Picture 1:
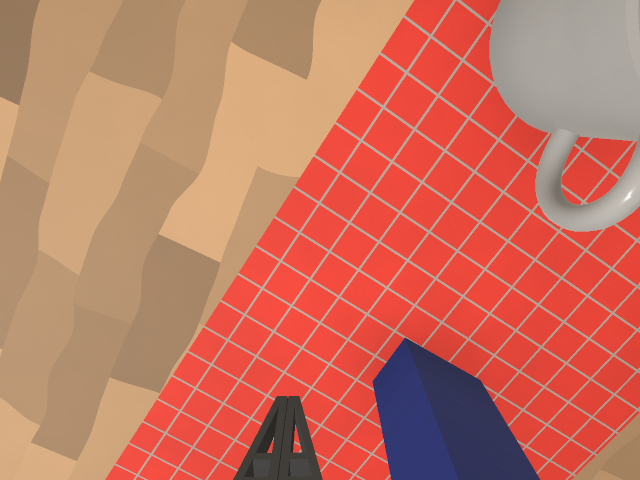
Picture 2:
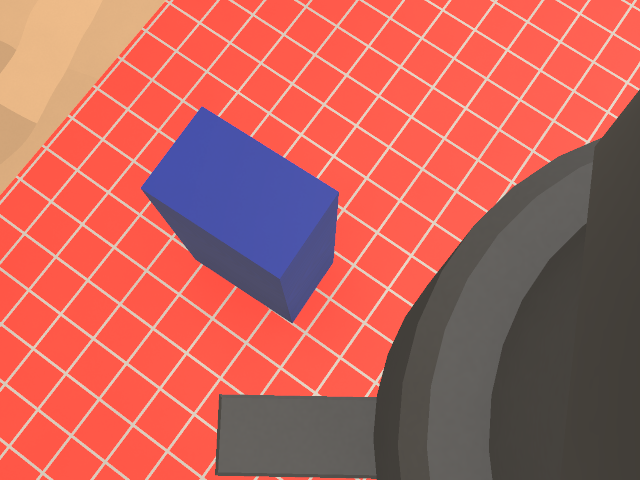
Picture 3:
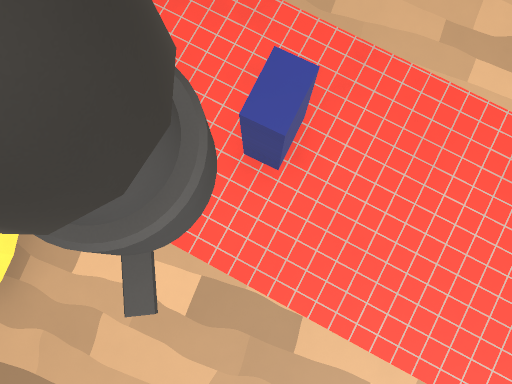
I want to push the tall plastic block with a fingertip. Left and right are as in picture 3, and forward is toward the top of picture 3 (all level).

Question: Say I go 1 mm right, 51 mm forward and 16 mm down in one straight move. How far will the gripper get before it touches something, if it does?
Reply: All the way
